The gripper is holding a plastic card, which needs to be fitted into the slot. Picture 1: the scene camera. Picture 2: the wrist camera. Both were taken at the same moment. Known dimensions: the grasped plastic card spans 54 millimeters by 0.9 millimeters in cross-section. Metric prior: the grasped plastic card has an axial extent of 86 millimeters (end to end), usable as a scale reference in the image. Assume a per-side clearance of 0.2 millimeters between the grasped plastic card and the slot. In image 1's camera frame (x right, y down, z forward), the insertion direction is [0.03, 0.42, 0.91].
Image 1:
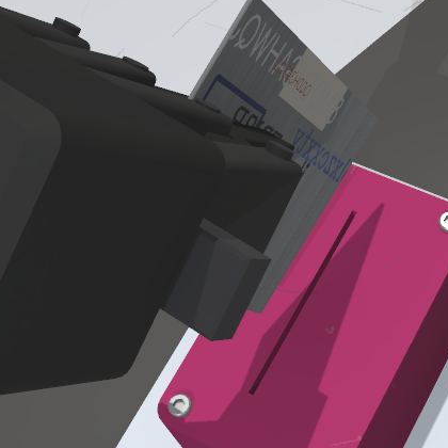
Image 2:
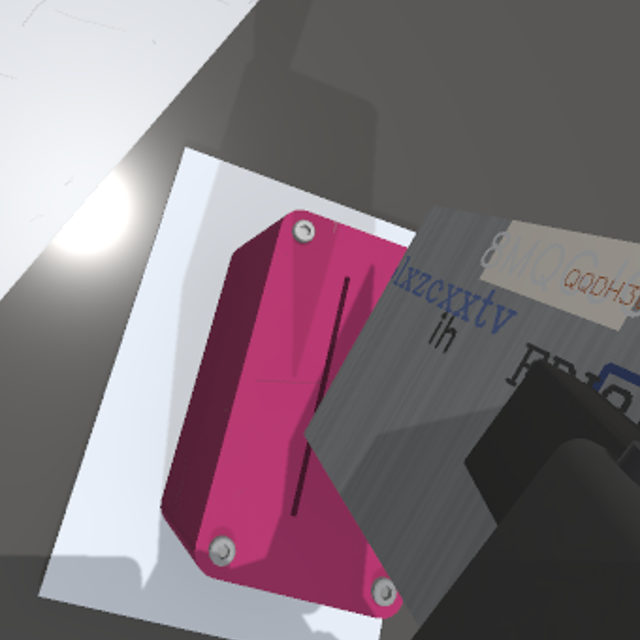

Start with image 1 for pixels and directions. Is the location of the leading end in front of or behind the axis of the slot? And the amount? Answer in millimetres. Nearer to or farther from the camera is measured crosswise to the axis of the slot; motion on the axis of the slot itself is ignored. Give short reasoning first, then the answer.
Image 1: leading end at (318, 215), slot at (304, 299)
Image 2: leading end at (368, 321), slot at (322, 389)
Let g be the gap along the axis, d the offset away from image 1's camera, and s the offset to the right in image 1
s ≈ 9.4 mm
In image 1 it looks 17.6 mm out along the axis: 0.45 g + 0.89 d - 0.03 s = 17.6
In image 2 it looks 9.0 mm out along the axis: 0.39 g - 0.48 d + 0.78 s = 9.0
Solving: g = 17.9 mm, d = 11.1 mm
Answer: behind, 11.1 mm
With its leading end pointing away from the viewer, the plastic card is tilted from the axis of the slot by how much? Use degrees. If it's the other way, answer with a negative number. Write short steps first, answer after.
Leading end at (318, 215)
10 mm back along its center line: (305, 208)
If it were straight, that would be at (312, 194)
The difference has a component of 9.8 px toward the viewer
At about 3.75 px/mm, that's 9.8 / 3.75 = 2.6 mm
Its rear end leans asin(2.6 / 10) = 15° that way, so its leading end points away from the viewer
Answer: 15
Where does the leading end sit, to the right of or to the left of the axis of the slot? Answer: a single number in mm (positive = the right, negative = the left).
9.4
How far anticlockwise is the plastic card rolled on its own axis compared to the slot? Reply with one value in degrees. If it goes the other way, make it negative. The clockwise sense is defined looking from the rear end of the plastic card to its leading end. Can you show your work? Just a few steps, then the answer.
Across its leading end, its midline runs from (262, 307) to (374, 123)
Matched to the slot, that would run from (276, 315) to (360, 117)
So it's rolled about 9° clockwise
Answer: -9
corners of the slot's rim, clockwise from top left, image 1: (350, 213), (355, 215), (255, 391), (250, 389)
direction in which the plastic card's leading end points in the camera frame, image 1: [0.17, 0.10, 0.98]
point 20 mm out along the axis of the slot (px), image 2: (362, 392)
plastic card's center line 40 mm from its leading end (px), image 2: (473, 397)
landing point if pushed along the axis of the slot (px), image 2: (332, 326)
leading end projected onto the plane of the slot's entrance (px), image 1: (328, 250)
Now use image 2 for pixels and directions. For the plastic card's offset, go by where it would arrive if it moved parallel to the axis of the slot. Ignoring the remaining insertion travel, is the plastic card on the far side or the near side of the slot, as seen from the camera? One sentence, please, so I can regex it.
It is on the far side.
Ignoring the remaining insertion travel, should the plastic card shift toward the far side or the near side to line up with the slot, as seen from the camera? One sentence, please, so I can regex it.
It should shift toward the near side.
